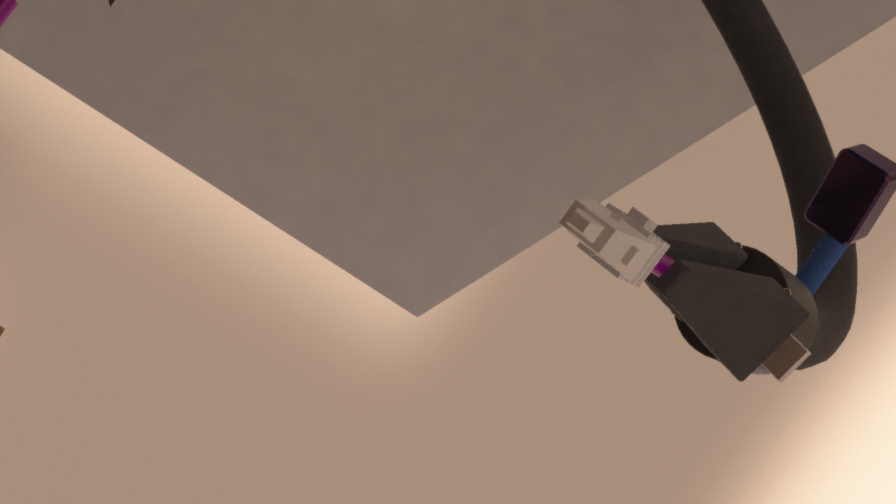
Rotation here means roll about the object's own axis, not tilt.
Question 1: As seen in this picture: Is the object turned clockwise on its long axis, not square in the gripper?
no
